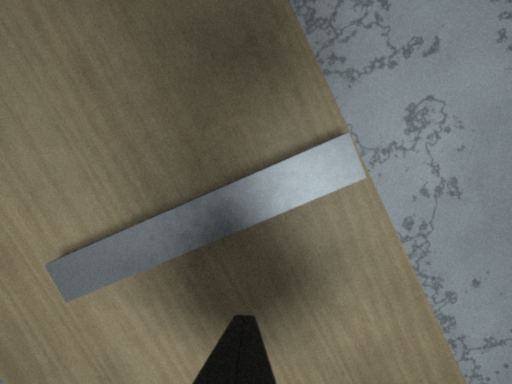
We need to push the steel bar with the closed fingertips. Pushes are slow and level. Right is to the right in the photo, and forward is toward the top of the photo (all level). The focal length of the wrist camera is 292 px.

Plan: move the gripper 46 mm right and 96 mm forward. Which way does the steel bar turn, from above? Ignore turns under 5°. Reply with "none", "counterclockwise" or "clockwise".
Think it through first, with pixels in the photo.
The push goes from (244, 318) to (336, 139).
In the photo, it goes mostly up.
The center of mass is at (200, 220).
The push's line passes right of the center of mass.
Pushing up, right of the center of mass, turns it counterclockwise.
Answer: counterclockwise
